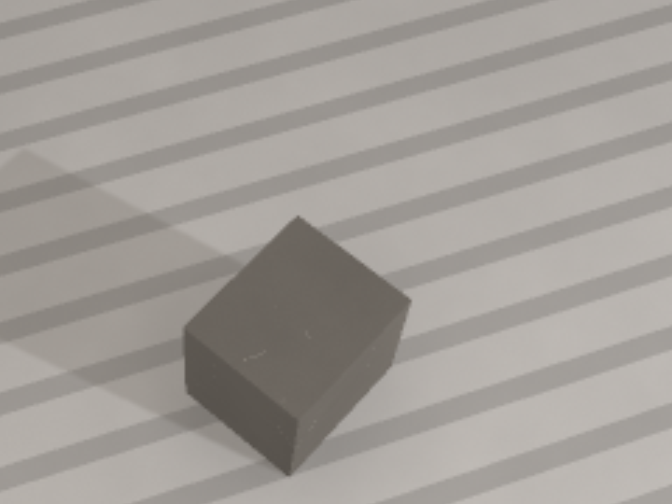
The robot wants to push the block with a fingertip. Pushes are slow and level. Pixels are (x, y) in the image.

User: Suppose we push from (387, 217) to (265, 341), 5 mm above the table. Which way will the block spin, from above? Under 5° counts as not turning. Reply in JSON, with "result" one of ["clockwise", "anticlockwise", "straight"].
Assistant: {"result": "anticlockwise"}
